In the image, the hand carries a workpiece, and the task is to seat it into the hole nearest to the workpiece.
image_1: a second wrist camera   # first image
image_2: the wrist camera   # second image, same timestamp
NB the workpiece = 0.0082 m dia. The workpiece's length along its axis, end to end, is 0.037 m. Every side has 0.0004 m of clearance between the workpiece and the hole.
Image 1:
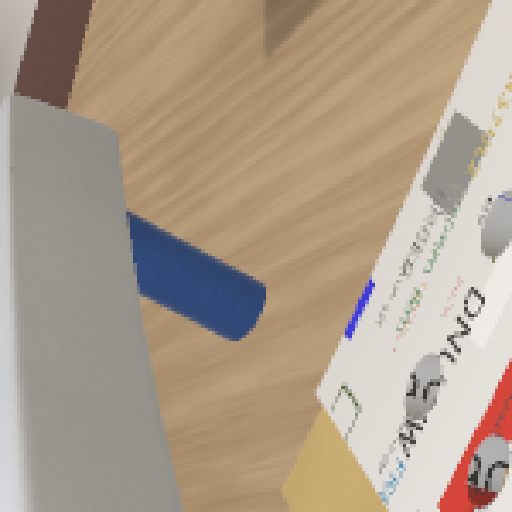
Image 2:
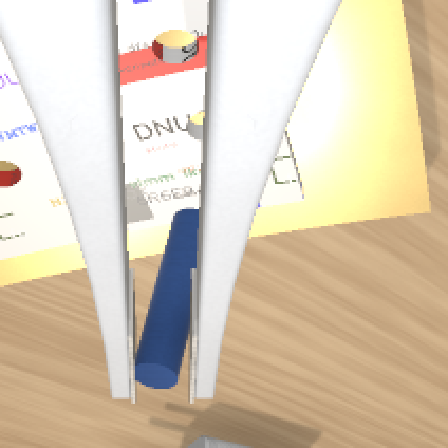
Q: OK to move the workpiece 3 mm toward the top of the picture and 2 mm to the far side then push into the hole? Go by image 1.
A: No. That move goes the wrong way. Tilt the workpiece's rear end 9° toward the bottom of the picture and 8° to the far side, pivoting on its leading end. Shift the workpiece 3 mm toward the bottom of the picture and 2 mm to the far side. Then push it straight in.
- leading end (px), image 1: [245, 311]
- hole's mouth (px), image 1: [423, 386]
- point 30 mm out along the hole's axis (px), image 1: [217, 323]
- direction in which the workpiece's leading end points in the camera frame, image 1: [0.83, 0.48, 0.27]
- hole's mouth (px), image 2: [207, 127]
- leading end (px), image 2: [193, 222]
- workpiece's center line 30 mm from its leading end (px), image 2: [162, 344]
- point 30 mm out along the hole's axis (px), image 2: [211, 232]
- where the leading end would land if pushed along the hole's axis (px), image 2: [191, 125]
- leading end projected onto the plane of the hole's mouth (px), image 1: [437, 370]
